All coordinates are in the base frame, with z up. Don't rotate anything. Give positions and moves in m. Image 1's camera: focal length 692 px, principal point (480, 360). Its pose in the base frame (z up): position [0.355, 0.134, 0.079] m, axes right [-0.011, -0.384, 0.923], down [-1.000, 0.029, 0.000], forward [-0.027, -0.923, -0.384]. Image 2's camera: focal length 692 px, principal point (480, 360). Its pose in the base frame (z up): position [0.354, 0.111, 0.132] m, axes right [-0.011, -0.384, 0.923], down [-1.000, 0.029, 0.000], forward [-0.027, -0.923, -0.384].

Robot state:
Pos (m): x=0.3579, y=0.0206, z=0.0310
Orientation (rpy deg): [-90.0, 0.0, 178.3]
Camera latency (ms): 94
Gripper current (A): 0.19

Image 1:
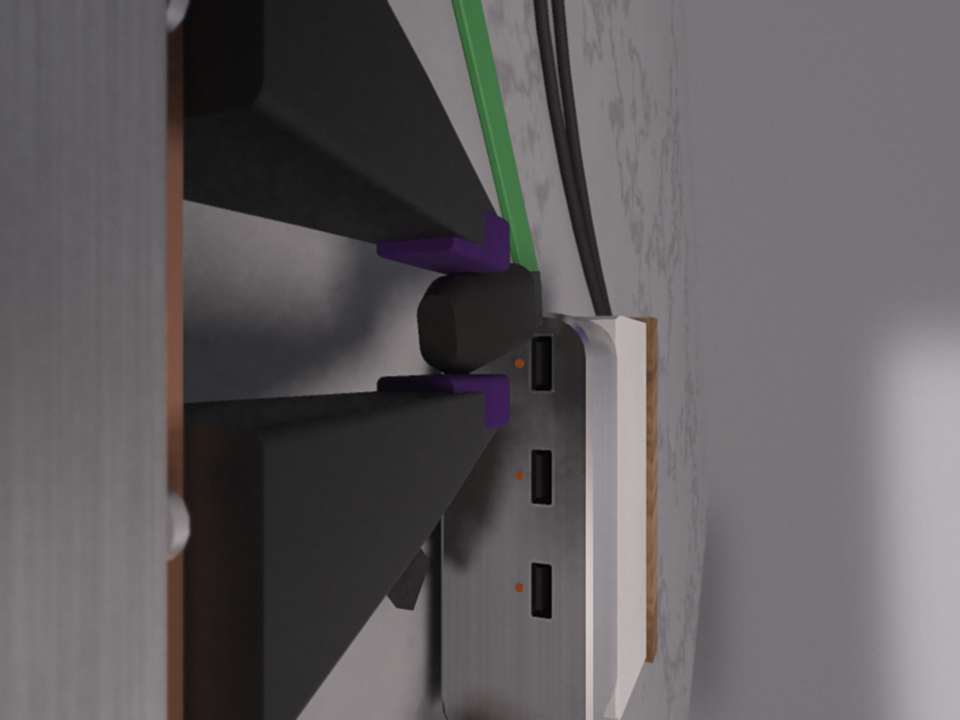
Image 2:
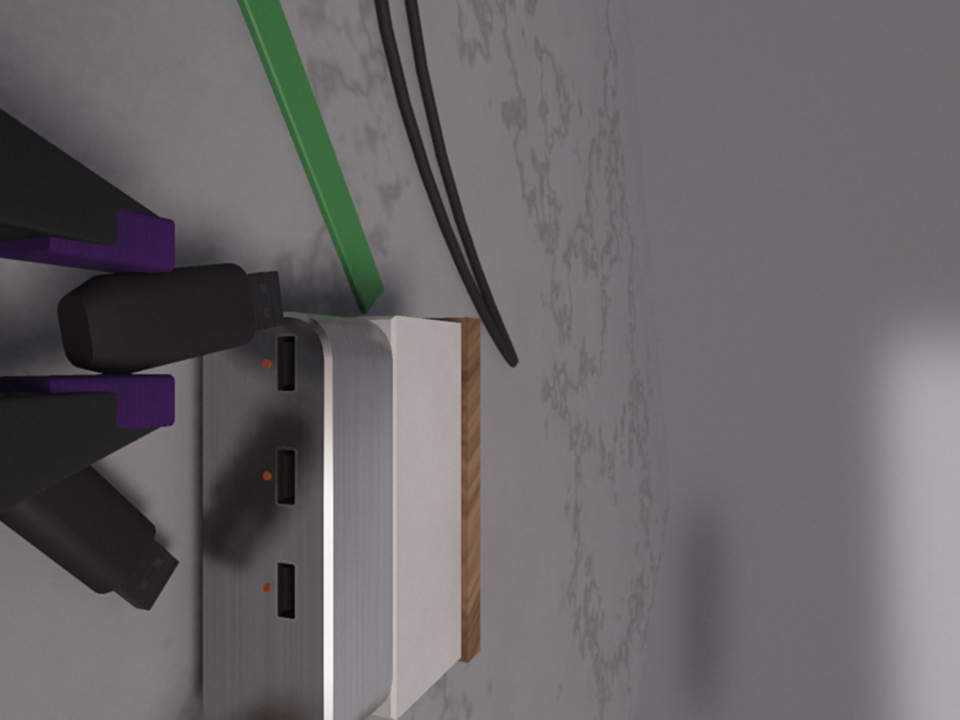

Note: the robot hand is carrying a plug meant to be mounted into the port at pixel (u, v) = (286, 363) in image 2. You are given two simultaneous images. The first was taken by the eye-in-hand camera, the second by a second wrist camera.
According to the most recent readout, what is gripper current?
0.19 A
